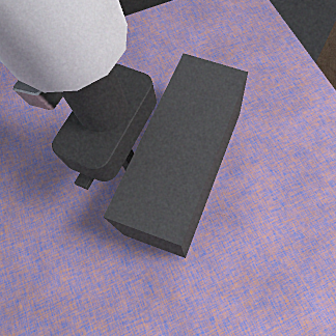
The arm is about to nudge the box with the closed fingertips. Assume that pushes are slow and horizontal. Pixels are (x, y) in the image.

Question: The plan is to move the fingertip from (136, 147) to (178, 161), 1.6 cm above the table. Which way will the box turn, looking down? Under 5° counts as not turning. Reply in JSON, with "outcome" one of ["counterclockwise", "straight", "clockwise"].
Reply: {"outcome": "straight"}
